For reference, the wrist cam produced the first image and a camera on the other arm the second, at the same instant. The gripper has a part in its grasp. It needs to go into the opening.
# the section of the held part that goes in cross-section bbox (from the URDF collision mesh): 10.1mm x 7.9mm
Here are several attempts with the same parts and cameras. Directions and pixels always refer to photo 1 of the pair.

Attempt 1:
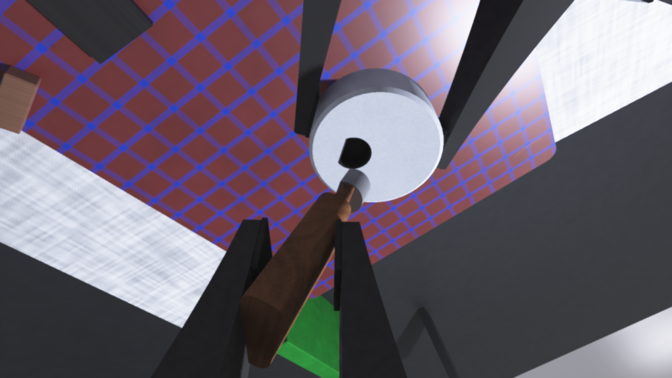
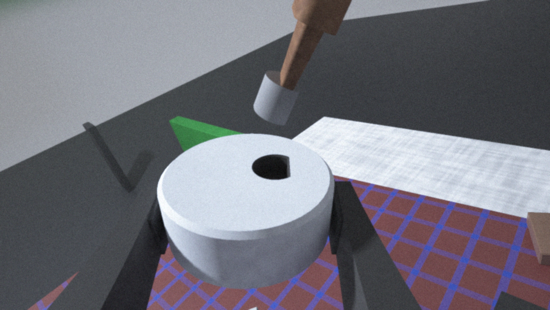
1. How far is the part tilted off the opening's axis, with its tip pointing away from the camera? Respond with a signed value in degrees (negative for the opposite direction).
8
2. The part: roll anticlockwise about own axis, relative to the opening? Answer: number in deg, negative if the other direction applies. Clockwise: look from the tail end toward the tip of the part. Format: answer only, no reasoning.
0
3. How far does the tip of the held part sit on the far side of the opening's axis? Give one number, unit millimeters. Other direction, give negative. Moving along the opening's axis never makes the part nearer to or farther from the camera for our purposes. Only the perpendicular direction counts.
1.7
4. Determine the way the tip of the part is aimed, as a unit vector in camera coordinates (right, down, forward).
[0.34, -0.47, 0.81]
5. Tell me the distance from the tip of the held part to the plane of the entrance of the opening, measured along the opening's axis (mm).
13.7 mm

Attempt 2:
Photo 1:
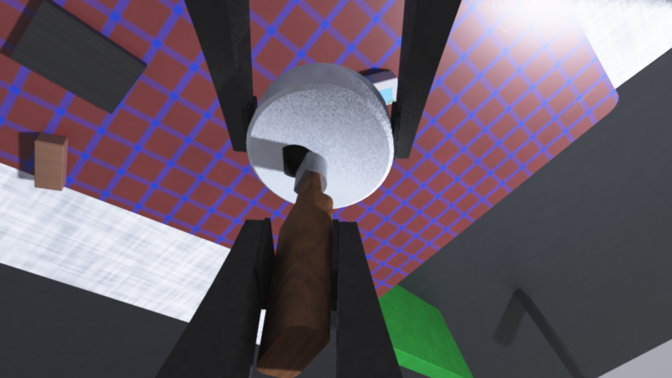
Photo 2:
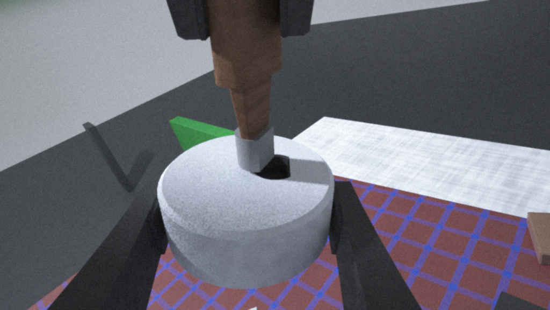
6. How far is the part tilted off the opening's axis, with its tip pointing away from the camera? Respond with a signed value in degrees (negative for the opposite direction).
-1
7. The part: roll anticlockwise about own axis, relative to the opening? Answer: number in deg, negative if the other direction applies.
-26
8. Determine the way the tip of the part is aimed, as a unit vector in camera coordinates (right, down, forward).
[0.01, -0.63, 0.78]
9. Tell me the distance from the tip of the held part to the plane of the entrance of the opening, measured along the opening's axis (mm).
1.1 mm

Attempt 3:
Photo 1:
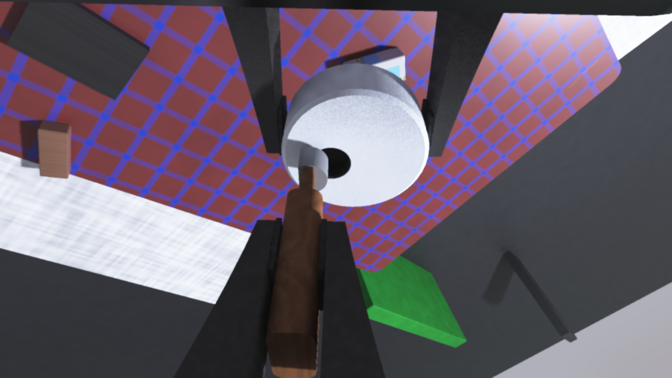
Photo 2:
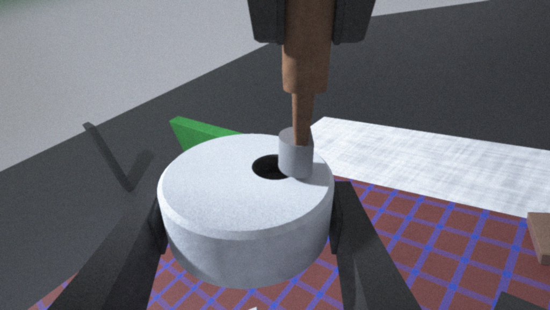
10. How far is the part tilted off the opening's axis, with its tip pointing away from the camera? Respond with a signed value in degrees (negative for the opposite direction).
0
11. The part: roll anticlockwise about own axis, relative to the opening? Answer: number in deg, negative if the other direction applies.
0
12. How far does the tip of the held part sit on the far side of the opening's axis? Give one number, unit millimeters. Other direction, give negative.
-2.0
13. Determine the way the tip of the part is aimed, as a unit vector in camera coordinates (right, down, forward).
[0.01, -0.68, 0.73]
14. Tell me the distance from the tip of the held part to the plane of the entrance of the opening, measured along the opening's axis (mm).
1.3 mm

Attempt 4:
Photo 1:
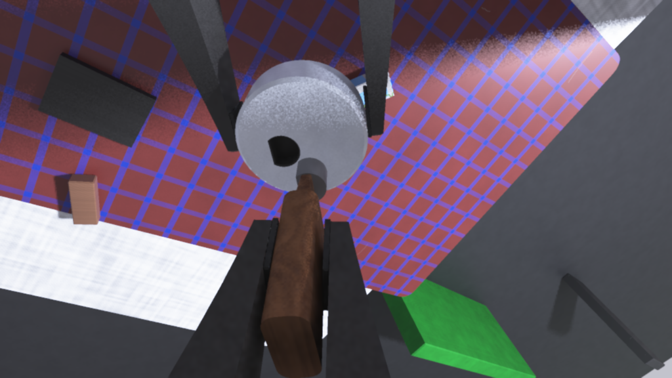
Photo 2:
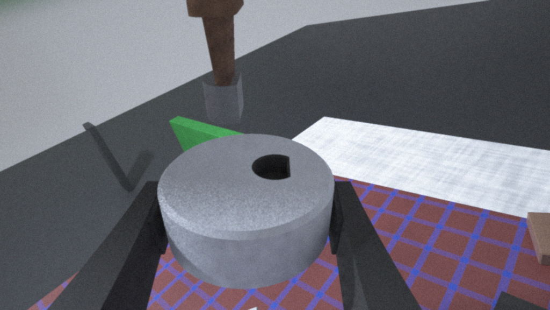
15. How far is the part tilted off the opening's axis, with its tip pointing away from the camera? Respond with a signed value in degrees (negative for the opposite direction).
1
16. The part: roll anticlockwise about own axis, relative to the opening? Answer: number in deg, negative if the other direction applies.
-1
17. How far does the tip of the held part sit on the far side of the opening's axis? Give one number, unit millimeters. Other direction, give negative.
-4.1
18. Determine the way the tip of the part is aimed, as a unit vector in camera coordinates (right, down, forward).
[0.00, -0.58, 0.81]
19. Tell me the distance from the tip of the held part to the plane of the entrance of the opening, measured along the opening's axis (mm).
14.4 mm

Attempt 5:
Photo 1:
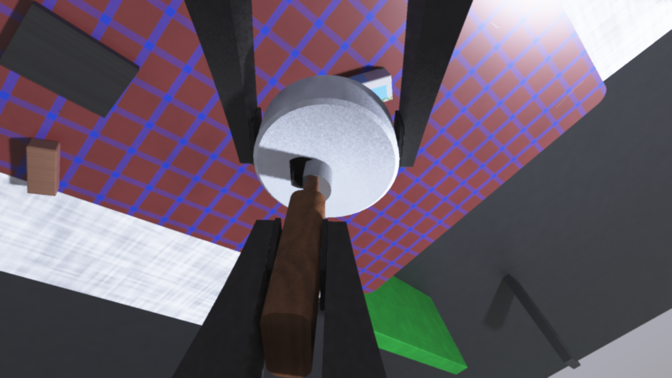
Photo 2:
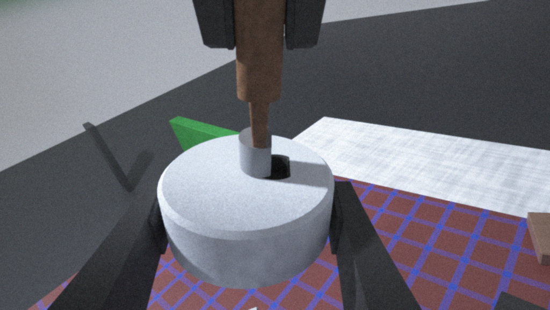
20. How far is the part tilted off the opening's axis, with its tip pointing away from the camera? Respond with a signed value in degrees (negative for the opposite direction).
5
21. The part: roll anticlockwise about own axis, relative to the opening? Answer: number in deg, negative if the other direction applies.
0
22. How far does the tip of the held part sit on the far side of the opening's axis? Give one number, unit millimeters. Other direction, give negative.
-0.9
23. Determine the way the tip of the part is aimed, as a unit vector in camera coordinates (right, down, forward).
[0.05, -0.56, 0.83]
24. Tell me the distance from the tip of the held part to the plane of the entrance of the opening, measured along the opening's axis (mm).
0.6 mm
